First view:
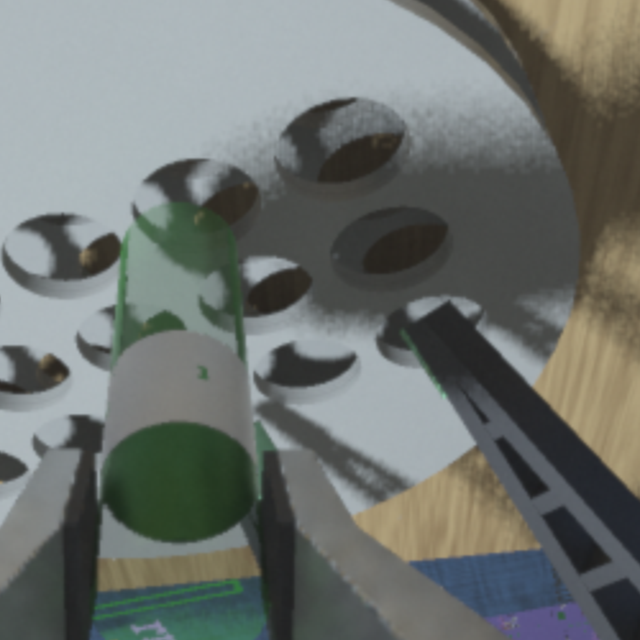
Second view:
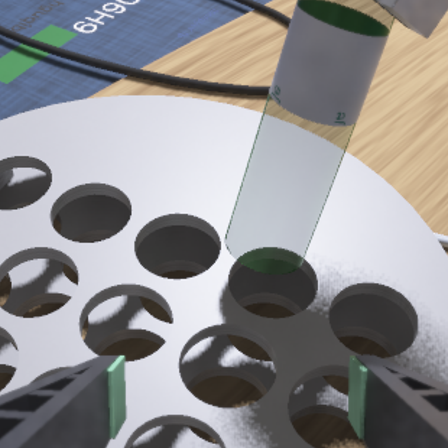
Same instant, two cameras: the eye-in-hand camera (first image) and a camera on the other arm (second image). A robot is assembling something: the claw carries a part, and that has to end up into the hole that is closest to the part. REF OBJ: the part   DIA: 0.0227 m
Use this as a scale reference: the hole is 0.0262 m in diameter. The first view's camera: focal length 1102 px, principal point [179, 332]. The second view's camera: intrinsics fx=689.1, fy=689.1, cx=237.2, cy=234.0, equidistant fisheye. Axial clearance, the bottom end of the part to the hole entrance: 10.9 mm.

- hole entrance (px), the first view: [196, 207]
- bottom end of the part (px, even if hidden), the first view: [179, 252]
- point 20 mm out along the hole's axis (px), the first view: [201, 280]
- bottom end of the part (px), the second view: [263, 250]
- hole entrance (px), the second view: [273, 281]
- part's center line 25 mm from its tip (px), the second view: [289, 175]
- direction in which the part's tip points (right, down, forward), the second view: [-0.25, 0.79, 0.56]
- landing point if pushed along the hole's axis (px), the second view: [260, 275]
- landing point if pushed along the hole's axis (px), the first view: [177, 213]
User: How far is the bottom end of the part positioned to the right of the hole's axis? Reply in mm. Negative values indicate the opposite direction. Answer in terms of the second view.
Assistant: -3.8
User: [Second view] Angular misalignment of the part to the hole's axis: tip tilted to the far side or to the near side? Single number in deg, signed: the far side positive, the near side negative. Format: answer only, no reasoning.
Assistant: -14
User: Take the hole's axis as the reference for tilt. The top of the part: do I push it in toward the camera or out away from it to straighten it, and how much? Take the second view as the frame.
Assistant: In toward the camera, 14 degrees
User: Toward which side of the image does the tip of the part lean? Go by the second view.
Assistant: Left
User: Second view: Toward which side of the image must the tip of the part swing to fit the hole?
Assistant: Right
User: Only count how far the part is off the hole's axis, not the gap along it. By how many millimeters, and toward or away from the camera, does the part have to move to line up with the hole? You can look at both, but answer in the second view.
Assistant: 1.7 mm toward the camera.
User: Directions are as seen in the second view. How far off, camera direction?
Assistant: 1.7 mm too far from the camera.
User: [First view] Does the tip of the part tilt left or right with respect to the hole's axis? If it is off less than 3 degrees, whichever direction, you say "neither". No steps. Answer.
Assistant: neither
